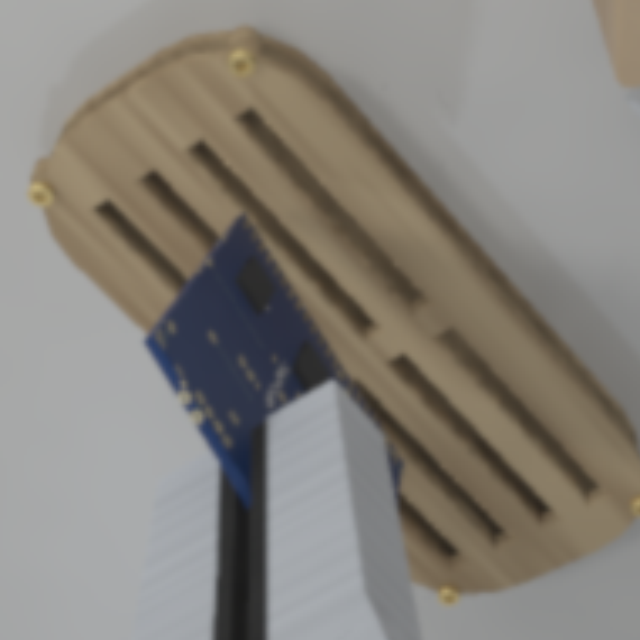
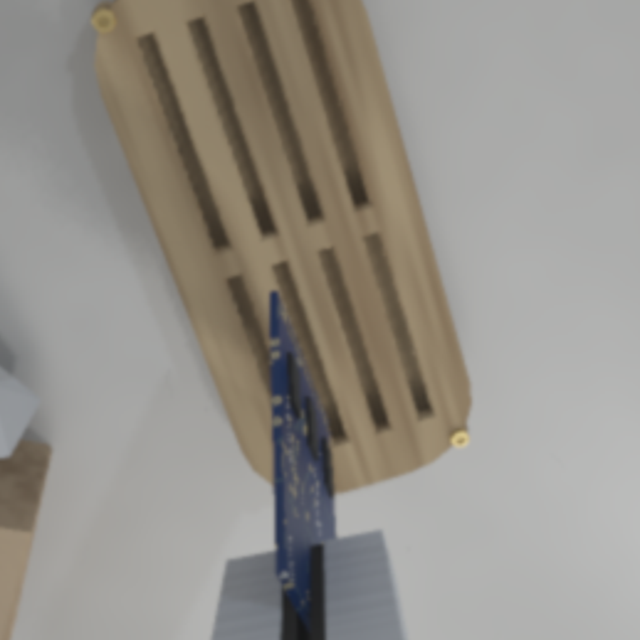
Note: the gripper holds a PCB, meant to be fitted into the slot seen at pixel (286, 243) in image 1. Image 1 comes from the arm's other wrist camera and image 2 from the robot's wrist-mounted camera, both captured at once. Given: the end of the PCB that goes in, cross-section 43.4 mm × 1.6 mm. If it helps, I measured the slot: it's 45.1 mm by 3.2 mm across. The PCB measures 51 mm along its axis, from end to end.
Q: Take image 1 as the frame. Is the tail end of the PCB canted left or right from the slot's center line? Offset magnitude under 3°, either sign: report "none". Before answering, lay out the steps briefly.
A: Leading end at (319, 338)
20 mm back along its center line: (298, 392)
If it were straight, that would be at (314, 443)
The difference has a component of 19.8 px left
At about 7.46 px/mm, that's 19.8 / 7.46 = 2.7 mm
Its tail end leans asin(2.7 / 20) = 8° that way, so its leading end points right
Final answer: left
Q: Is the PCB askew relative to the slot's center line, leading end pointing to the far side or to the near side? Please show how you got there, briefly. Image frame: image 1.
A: If it were straight, the PCB would be seen about 43° from end-on
It's seen about 22° from end-on
Its tail end leans 43 - 22 = 21° to the near side, so its leading end points to the far side
Final answer: far side
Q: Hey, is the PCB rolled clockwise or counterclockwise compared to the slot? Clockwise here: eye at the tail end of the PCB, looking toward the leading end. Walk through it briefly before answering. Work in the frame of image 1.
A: Across its leading end, its midline runs from (241, 215) to (398, 462)
Matched to the slot, that would run from (237, 218) to (403, 459)
So it's rolled about 2° clockwise
Final answer: clockwise
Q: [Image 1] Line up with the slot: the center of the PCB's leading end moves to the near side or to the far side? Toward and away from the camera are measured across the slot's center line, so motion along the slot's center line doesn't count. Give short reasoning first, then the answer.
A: Image 1: leading end at (319, 338), slot at (286, 243)
Image 2: leading end at (301, 361), slot at (311, 356)
Let g be the gap along the axis, d the offset away from image 1's camera, and s the offset to the right in image 1
s ≈ 6.1 mm
In image 1 it looks 13.1 mm out along the axis: 0.63 g + 0.77 d - 0.02 s = 13.1
In image 2 it looks 0.4 mm out along the axis: 0.51 g - 0.72 d - 0.47 s = 0.4
Solving: g = 14.2 mm, d = 5.5 mm
Final answer: near side
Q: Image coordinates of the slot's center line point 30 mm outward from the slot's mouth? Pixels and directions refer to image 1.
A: (273, 386)
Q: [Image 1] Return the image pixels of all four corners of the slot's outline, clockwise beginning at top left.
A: (186, 151), (202, 141), (380, 330), (364, 339)
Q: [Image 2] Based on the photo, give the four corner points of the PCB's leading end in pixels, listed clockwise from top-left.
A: (269, 291), (278, 290), (328, 420), (320, 421)
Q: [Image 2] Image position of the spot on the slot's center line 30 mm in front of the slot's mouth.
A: (326, 442)
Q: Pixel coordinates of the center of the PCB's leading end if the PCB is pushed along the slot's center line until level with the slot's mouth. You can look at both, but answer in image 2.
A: (295, 325)
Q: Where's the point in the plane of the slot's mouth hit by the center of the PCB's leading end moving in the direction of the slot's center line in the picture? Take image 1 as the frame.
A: (323, 275)
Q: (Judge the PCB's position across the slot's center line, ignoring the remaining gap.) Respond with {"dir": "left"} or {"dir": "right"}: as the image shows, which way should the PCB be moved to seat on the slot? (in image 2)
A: {"dir": "right"}
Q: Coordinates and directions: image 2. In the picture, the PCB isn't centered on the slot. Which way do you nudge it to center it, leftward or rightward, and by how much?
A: Rightward, 2.1 mm
